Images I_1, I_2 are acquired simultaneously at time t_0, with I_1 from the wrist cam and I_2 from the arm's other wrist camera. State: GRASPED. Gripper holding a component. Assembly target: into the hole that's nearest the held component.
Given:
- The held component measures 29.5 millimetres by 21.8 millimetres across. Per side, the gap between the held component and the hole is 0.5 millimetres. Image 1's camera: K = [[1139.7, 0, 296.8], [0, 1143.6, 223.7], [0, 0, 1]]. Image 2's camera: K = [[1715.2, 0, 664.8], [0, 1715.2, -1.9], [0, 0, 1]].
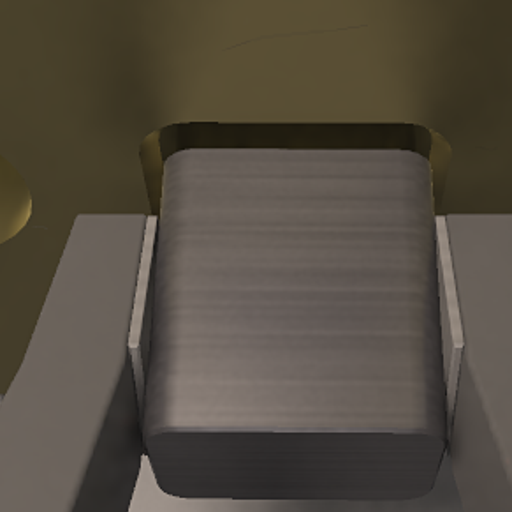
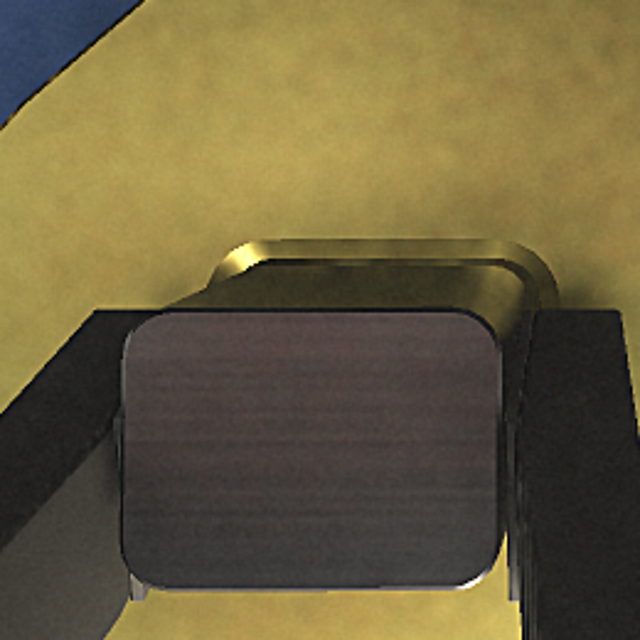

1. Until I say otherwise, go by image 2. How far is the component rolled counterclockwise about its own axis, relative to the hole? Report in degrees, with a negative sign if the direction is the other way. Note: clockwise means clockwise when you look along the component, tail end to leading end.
0.0
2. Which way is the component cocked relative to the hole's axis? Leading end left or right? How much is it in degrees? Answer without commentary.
0.3° left
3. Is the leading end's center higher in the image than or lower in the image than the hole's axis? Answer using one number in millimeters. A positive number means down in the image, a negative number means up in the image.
0
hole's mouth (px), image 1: (295, 190)
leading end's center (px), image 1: (297, 200)
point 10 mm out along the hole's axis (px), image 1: (294, 266)
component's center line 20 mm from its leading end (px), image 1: (296, 360)
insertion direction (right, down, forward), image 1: [0.00, -0.86, 0.51]
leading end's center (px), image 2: (376, 379)
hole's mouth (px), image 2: (381, 378)
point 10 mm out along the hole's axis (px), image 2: (363, 397)
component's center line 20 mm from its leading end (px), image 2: (338, 420)
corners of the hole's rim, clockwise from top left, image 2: (224, 260), (539, 260), (539, 498), (221, 498)
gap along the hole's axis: 1 mm
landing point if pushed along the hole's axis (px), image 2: (378, 377)
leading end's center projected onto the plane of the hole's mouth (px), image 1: (297, 190)
